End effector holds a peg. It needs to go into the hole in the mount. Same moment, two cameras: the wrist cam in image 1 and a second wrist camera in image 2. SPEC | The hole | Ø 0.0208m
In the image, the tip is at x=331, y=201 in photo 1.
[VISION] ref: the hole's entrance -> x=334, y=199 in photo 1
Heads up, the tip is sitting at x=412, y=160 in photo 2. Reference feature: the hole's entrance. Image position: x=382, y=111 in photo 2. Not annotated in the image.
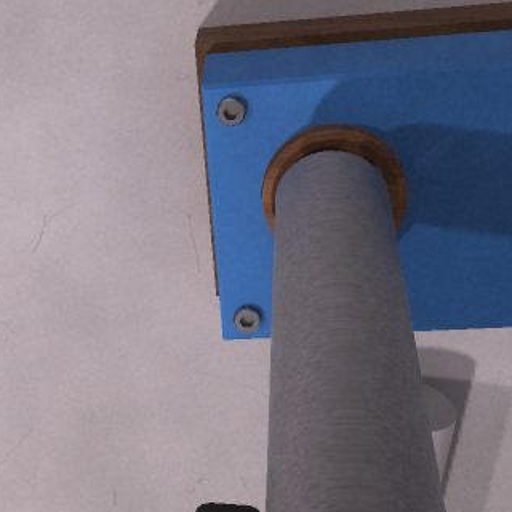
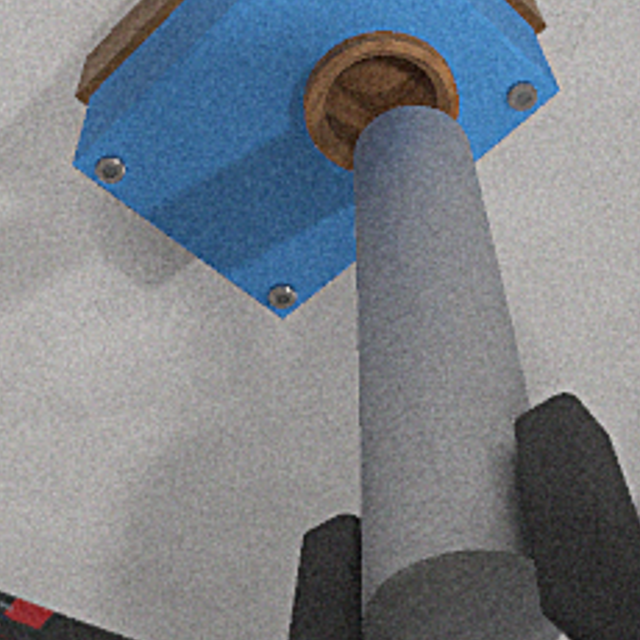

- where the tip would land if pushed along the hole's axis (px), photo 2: x=404, y=121
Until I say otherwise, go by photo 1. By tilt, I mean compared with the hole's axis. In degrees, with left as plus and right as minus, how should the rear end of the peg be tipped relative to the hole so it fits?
-4°
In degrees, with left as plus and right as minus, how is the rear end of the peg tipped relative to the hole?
+4°
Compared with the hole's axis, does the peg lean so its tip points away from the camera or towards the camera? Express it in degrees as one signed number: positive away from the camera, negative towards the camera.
-6
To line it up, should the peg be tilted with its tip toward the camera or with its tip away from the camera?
Tilt it 6° with its tip away from the camera.
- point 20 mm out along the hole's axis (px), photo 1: x=343, y=238
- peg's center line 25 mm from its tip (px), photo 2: x=422, y=232
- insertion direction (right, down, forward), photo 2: [0.03, -0.50, 0.86]
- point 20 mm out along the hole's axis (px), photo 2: x=392, y=172
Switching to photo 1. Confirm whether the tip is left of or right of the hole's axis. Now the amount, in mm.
0.7 mm left
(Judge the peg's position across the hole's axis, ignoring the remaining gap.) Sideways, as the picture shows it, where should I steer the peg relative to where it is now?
Further right
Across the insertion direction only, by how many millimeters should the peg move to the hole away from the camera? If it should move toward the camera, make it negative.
+4.6 mm
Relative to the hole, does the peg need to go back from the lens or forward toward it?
Back from the lens, 4.6 mm.
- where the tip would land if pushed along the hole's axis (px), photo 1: x=326, y=178
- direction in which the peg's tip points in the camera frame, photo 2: [0.09, -0.40, 0.91]
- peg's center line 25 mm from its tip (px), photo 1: x=336, y=272
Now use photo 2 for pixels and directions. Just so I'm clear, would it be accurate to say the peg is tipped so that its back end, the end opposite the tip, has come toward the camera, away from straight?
Yes
